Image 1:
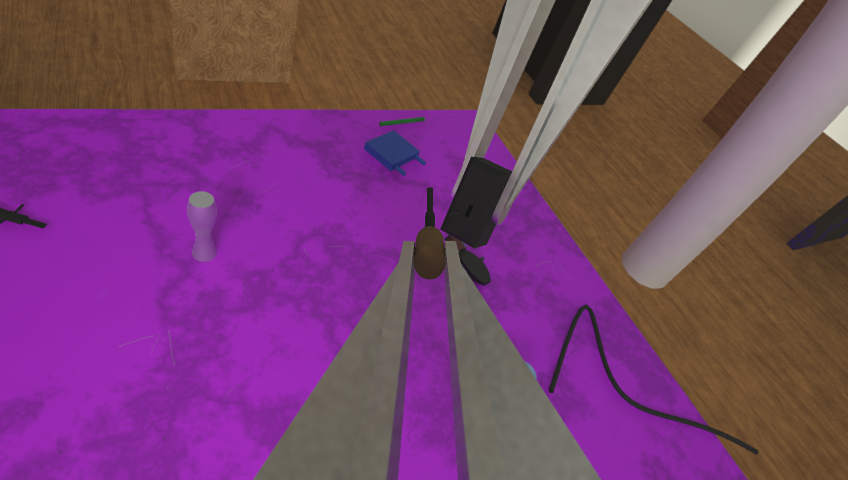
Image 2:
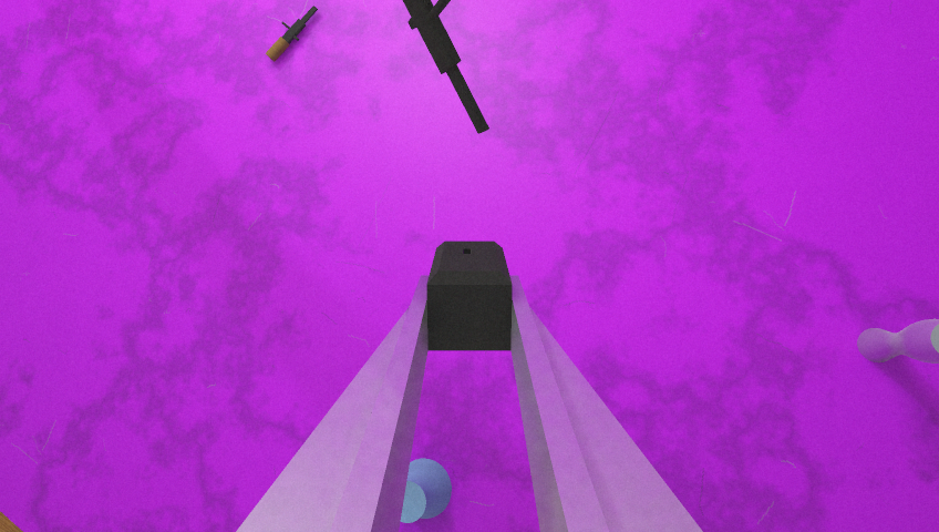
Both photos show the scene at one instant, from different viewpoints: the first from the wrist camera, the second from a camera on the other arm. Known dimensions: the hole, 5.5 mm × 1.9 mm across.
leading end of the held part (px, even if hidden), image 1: (430, 212)
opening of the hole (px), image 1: (468, 211)
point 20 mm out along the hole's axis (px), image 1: (448, 214)
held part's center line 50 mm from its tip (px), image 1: (429, 258)
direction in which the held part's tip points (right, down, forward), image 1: [0.01, -0.30, 0.96]
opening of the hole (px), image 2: (466, 251)
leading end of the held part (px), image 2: (483, 131)
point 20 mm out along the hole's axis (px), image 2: (466, 165)
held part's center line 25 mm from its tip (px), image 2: (429, 25)
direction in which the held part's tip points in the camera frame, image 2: [0.47, 0.84, 0.25]
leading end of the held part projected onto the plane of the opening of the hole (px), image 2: (483, 250)
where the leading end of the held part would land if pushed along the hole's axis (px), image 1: (460, 208)
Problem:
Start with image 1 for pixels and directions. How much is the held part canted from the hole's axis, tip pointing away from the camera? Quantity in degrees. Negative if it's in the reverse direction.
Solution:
+25
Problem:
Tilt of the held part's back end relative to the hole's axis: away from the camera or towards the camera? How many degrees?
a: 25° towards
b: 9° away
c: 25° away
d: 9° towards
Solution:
a
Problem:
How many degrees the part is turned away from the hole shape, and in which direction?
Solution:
22° counterclockwise
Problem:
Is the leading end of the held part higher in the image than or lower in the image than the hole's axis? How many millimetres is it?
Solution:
higher, 2 mm
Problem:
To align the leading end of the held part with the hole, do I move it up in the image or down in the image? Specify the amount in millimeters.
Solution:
down, 2 mm
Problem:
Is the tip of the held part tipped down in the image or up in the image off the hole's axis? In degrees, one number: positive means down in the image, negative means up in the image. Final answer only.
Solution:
-14
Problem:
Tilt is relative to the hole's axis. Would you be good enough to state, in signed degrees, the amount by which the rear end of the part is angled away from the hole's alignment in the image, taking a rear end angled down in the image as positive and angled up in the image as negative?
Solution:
+14°
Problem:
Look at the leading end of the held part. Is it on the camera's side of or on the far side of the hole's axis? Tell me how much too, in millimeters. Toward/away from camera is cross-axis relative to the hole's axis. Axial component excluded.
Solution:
far side, 3 mm
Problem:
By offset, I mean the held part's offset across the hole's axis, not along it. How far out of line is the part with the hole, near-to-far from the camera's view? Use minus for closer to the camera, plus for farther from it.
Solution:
+3 mm
